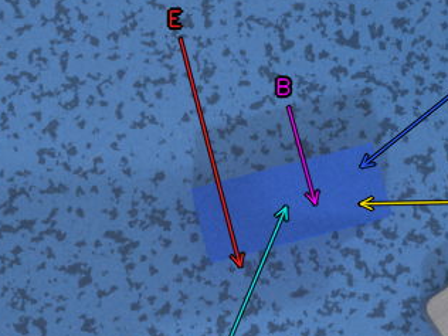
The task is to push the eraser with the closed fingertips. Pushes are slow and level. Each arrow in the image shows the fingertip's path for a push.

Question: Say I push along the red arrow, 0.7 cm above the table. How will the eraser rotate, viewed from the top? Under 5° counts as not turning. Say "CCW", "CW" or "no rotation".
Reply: CCW
